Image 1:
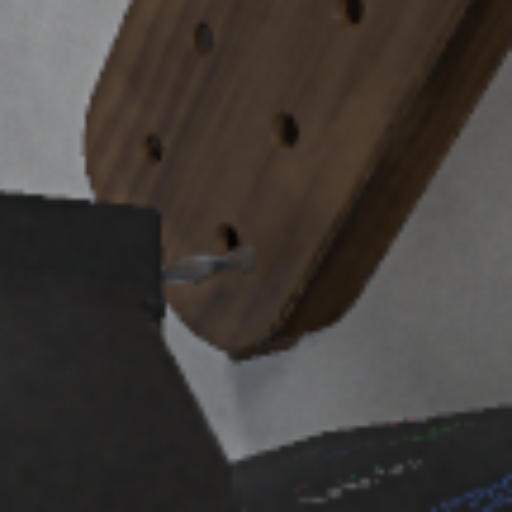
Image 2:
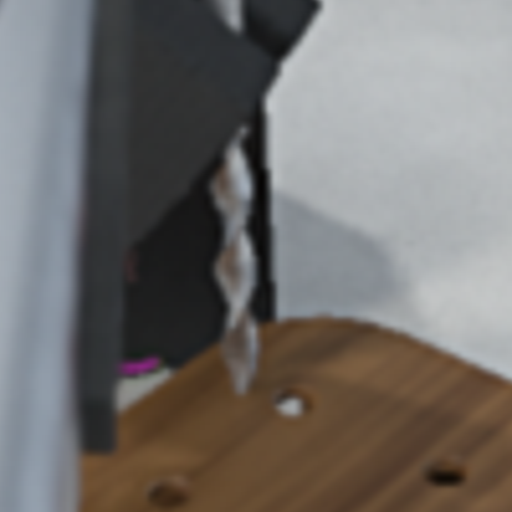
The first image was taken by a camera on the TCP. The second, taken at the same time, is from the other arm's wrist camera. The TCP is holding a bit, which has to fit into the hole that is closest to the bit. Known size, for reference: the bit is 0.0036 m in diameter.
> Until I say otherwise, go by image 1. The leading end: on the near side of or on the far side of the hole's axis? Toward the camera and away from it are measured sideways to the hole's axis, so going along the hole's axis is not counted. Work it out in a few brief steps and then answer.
Image 1: leading end at (251, 258), hole at (226, 241)
Image 2: leading end at (241, 383), hole at (295, 398)
Let g be the gap along the axis, d the offset away from image 1's camera, and s the offset downward in image 1
s ≈ 2.7 mm
In image 1 it looks -2.7 mm out along the axis: 0.75 g + 0.66 d - 0.01 s = -2.7
In image 2 it looks -5.3 mm across the axis (right is positive): 0.99 d - 0.16 s = -5.3
Solving: g = 0.8 mm, d = -4.9 mm
Answer: near side

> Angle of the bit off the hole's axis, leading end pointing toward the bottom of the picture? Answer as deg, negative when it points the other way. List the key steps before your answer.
Leading end at (251, 258)
10 mm back along its center line: (190, 270)
If it were straight, that would be at (190, 270)
The difference has a component of 0.0 px toward the bottom of the picture
At about 8.34 px/mm, that's 0.0 / 8.34 = 0.0 mm
Its tail end leans asin(0.0 / 10) = 0° that way
Answer: 0
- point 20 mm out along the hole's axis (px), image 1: (101, 264)
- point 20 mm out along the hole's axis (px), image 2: (288, 224)
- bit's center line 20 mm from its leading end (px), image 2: (232, 209)
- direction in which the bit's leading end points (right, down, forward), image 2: [0.04, 0.91, 0.42]
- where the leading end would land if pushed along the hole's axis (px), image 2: (241, 389)
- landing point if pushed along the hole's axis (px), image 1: (255, 257)
